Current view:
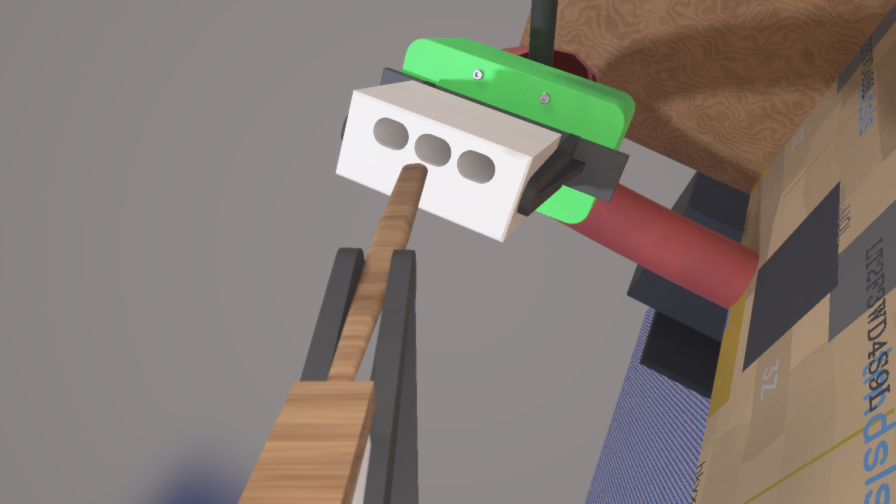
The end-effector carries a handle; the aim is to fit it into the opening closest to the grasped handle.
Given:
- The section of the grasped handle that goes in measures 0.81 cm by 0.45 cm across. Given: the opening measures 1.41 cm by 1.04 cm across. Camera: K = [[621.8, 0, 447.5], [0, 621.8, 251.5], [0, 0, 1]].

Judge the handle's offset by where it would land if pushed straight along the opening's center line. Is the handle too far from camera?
No
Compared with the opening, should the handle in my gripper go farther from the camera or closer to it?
It should go farther from the camera.
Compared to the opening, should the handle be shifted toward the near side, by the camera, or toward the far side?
Toward the far side, 4.6 mm.
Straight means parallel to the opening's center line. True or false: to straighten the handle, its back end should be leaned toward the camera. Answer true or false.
false
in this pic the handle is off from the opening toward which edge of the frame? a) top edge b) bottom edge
b
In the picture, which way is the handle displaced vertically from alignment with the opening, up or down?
Down
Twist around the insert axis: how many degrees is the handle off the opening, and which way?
18°, counterclockwise
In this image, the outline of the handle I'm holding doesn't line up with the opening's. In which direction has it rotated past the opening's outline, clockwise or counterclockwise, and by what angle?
Counterclockwise, 18°.
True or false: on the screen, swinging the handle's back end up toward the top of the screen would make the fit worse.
False
